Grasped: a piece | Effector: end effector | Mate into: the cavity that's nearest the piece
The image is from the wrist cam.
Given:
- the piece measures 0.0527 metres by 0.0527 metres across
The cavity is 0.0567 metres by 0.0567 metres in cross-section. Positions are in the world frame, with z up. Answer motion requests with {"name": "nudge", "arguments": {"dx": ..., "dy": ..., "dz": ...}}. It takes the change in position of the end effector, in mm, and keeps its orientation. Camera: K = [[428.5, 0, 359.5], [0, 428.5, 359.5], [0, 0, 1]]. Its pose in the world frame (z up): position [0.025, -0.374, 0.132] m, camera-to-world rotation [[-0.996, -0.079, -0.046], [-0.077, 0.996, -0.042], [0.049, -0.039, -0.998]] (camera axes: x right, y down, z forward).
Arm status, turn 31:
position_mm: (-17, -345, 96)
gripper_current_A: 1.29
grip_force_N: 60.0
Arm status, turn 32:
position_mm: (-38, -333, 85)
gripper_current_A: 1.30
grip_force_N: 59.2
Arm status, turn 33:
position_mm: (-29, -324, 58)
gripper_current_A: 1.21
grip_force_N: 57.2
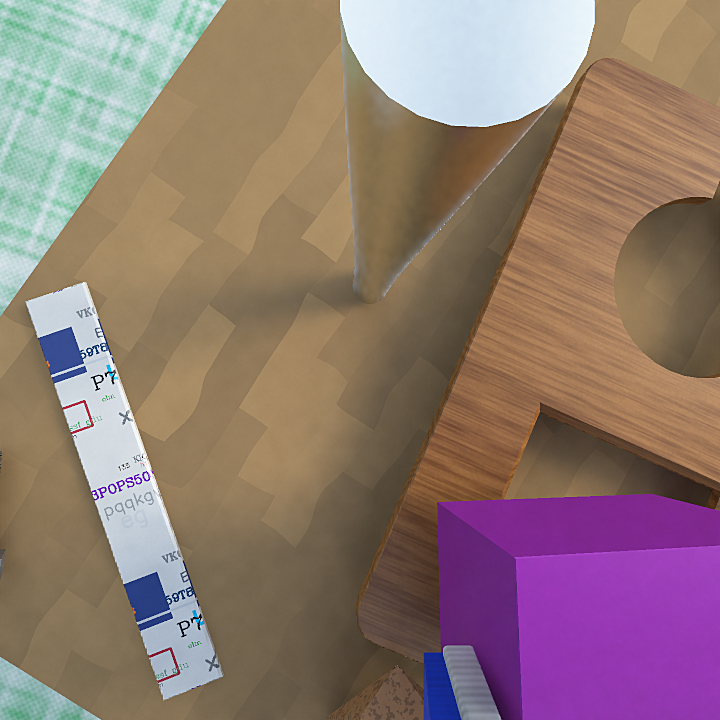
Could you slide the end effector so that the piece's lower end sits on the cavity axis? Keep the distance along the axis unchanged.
{"name": "nudge", "arguments": {"dx": -22, "dy": -9, "dz": 0}}
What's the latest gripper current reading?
1.21 A
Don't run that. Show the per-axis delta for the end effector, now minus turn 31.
(-12, 21, -38)
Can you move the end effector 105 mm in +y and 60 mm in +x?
{"name": "nudge", "arguments": {"dx": 60, "dy": 105, "dz": 0}}
